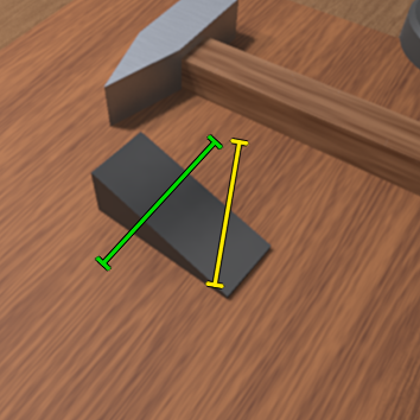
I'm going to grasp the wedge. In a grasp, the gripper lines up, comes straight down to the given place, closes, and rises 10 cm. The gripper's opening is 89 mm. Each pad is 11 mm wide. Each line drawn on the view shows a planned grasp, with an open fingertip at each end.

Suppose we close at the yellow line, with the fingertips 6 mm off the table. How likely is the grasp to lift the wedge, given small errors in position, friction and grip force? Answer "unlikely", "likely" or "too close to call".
unlikely
